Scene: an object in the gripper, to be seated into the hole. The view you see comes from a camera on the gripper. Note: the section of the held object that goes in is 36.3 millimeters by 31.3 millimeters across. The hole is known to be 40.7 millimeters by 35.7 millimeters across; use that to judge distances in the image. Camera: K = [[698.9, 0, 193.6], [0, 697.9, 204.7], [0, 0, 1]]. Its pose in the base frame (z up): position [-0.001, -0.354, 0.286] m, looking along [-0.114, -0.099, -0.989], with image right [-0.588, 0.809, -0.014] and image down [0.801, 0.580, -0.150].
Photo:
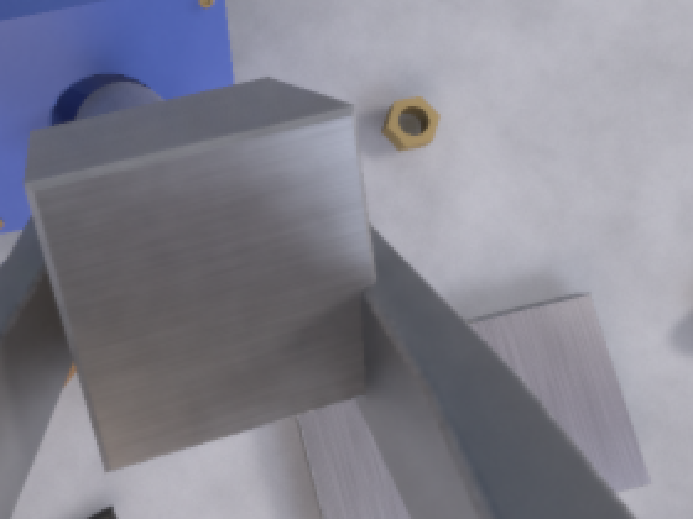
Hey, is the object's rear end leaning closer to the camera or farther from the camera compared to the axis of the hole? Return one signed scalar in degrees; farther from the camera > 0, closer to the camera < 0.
-24.3

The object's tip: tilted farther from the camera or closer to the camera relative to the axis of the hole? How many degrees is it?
24.3° farther

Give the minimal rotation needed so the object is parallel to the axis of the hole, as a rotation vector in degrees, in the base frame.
[-14, 20, -6]

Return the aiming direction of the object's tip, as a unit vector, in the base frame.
[-0.21, -0.41, -0.89]

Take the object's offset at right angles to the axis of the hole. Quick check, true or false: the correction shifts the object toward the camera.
False

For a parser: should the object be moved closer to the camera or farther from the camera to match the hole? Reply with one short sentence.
It should be moved farther from the camera.

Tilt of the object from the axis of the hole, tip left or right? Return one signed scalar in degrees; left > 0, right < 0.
4.4

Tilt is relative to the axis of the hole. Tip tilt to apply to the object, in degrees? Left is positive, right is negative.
-4.4°

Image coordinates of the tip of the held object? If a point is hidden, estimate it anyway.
(124, 132)

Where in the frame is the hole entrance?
(108, 124)

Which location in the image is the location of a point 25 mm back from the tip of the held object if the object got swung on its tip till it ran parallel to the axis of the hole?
(130, 181)

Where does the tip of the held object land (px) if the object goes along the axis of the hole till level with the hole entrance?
(122, 118)
